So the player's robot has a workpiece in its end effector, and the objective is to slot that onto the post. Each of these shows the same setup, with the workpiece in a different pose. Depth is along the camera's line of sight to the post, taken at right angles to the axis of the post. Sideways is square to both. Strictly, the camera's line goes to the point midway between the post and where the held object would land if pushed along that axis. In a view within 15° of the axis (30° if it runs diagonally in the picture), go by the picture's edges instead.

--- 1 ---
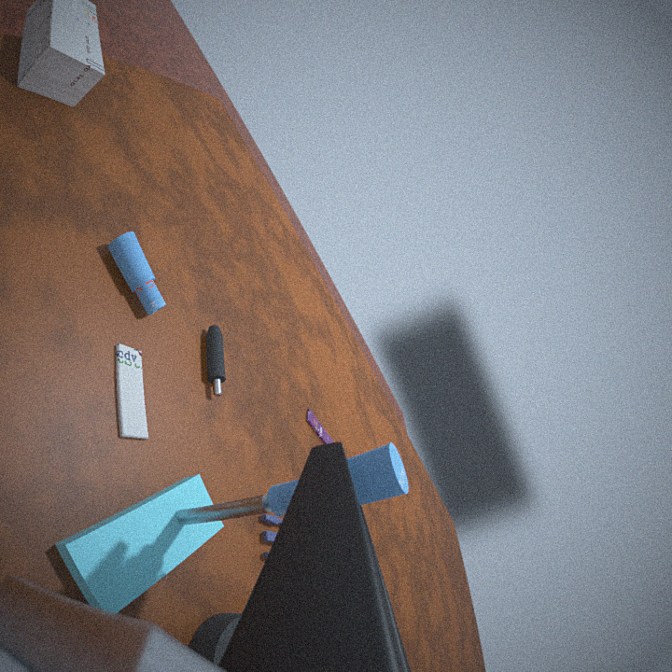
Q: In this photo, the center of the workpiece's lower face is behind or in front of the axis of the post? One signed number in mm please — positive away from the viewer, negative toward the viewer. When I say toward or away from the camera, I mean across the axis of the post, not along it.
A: 0
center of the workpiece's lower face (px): (276,501)
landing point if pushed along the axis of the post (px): (270,502)
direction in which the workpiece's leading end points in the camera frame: [-0.89, 0.39, 0.22]

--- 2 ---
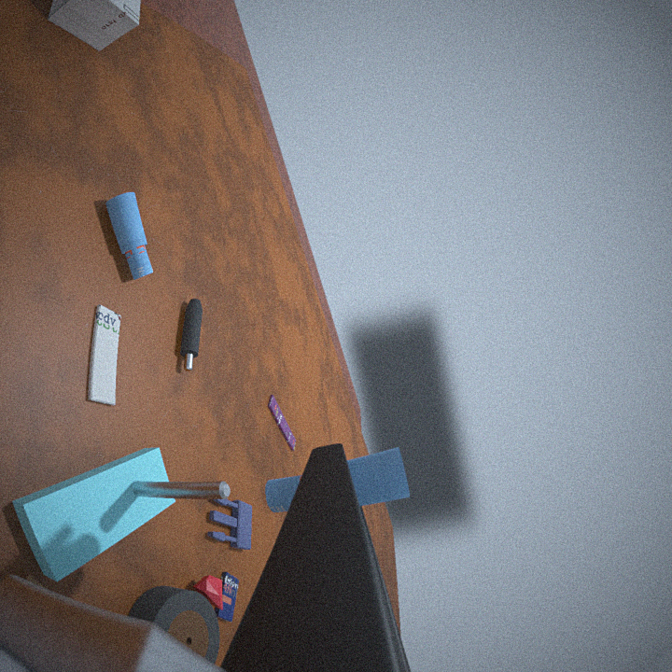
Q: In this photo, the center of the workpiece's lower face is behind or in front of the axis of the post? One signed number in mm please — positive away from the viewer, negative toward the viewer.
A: -2
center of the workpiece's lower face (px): (271,496)
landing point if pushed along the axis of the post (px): (224,497)
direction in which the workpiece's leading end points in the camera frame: [-0.97, 0.24, 0.07]

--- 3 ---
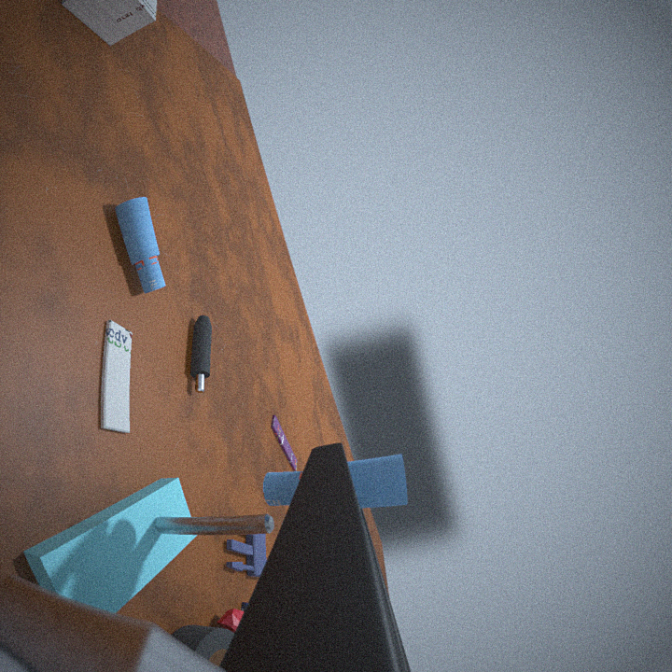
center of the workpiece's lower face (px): (268,489)
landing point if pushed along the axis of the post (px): (266,489)
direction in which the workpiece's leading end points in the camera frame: [-0.99, 0.13, 0.09]

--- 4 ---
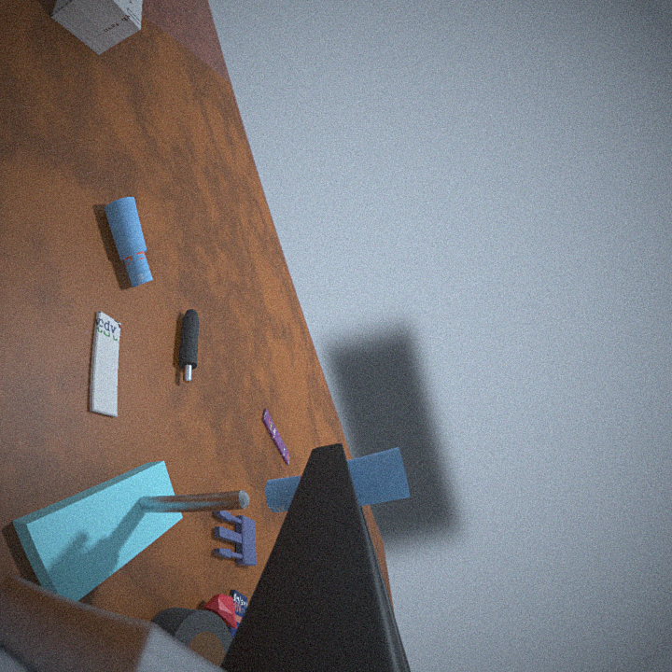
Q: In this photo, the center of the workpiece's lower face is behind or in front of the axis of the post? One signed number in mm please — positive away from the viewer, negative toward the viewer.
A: 0
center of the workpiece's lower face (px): (271,496)
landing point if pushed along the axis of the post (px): (246,499)
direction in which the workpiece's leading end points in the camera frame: [-0.97, 0.24, 0.07]

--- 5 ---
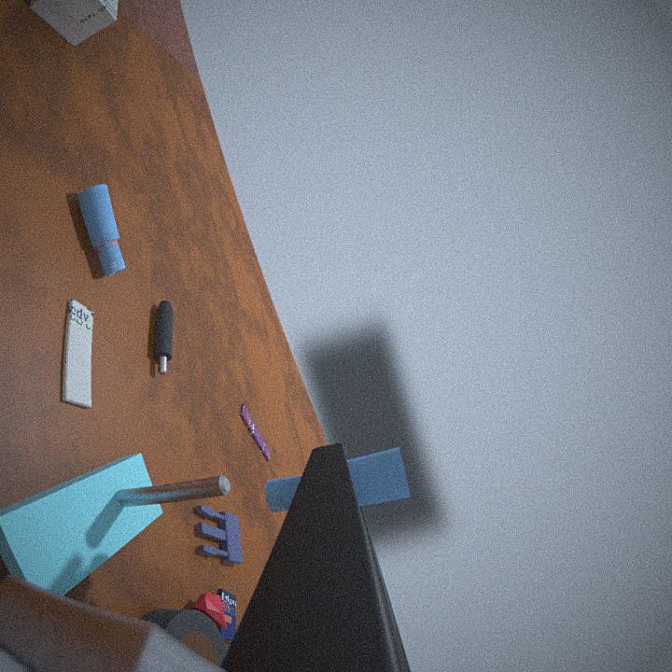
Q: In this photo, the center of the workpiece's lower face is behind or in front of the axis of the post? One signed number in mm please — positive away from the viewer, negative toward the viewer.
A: 8
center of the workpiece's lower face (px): (271,496)
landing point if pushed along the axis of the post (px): (239,501)
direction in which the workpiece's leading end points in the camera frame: [-0.97, 0.24, 0.07]

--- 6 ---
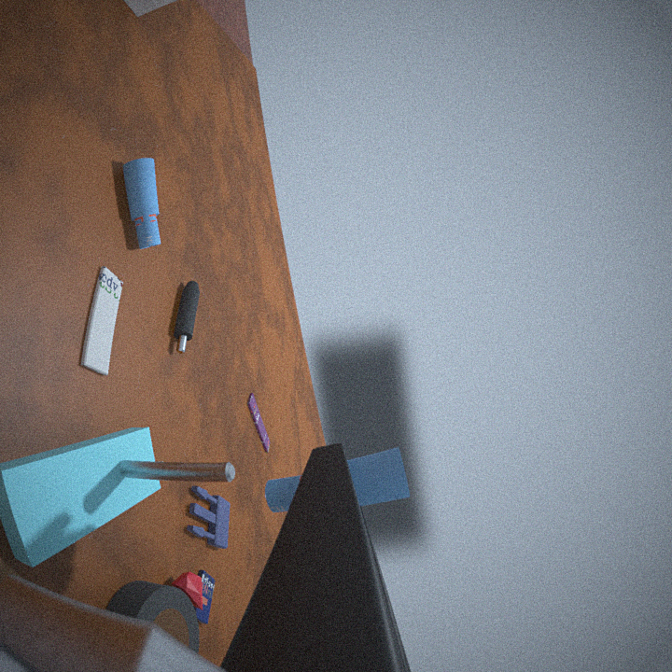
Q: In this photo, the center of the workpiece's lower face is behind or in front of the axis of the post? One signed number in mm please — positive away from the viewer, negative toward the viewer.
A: 5
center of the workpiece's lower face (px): (271,496)
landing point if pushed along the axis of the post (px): (238,496)
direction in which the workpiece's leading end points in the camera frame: [-0.97, 0.24, 0.07]

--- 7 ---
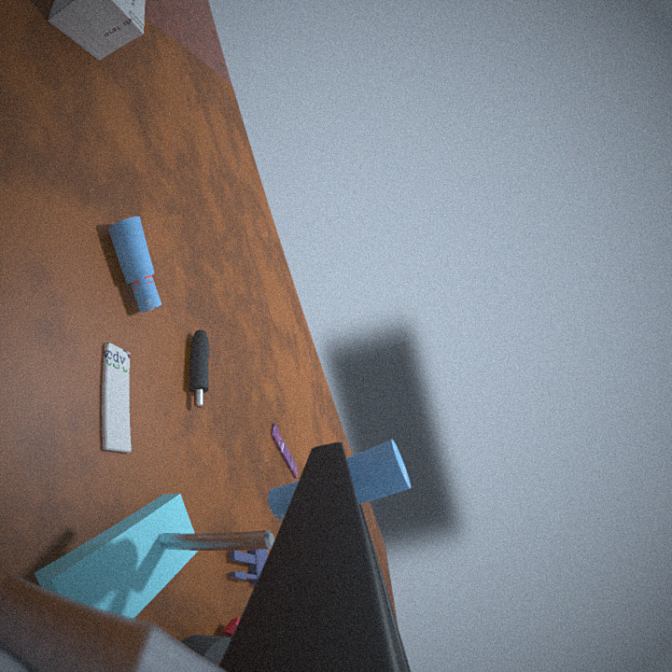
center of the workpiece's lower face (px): (276,504)
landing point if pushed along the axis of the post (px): (265,505)
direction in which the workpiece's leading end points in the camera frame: [-0.91, 0.40, 0.13]
